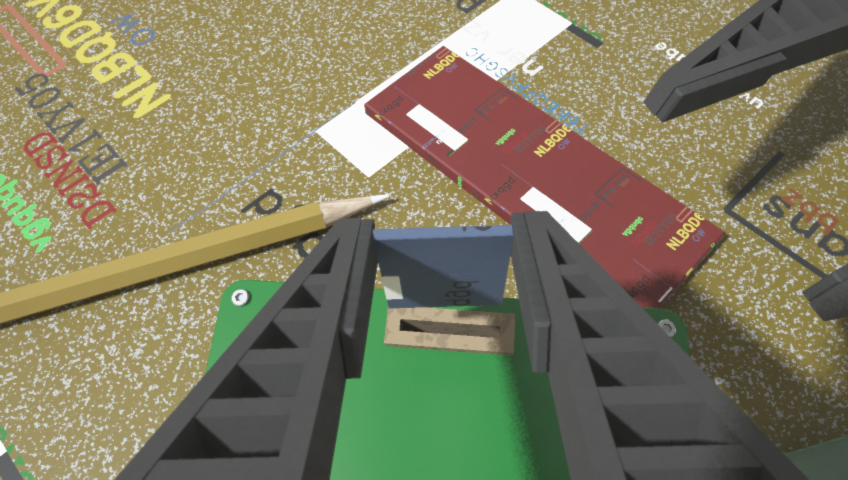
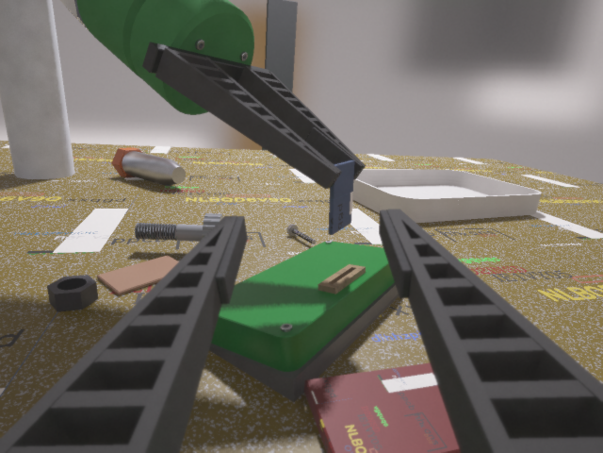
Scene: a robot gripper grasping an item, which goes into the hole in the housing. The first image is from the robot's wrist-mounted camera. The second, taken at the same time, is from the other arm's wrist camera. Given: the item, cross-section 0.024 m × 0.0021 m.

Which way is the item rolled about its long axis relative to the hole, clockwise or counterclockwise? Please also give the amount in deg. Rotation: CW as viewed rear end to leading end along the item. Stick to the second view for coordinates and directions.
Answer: 6° counterclockwise
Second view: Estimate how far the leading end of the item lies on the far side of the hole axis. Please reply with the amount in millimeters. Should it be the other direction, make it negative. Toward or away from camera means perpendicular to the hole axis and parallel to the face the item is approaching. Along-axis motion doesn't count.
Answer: 0.9
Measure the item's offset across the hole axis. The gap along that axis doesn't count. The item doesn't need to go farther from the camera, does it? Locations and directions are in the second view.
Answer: No, it doesn't.
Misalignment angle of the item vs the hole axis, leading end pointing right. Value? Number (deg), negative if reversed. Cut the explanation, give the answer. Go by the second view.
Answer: -4
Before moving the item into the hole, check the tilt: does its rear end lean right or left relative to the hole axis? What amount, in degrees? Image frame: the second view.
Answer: 4° right
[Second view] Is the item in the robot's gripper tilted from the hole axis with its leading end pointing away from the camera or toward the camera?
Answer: away
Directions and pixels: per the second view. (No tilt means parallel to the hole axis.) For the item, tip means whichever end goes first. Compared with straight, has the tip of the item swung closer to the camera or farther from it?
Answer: farther
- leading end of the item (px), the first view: (445, 302)
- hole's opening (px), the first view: (449, 328)
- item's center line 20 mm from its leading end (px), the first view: (443, 262)
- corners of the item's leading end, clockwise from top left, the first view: (388, 299), (501, 296), (501, 305), (388, 308)
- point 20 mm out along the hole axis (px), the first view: (448, 304)
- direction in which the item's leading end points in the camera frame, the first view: [0.04, 0.46, 0.89]
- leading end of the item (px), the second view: (340, 228)
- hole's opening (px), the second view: (342, 275)
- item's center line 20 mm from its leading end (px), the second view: (342, 188)
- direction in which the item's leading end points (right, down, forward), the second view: [-0.01, 0.96, 0.28]
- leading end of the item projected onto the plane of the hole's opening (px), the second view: (342, 274)
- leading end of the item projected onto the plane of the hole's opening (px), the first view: (446, 331)
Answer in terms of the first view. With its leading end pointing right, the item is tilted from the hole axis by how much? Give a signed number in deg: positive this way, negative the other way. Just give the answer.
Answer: -1
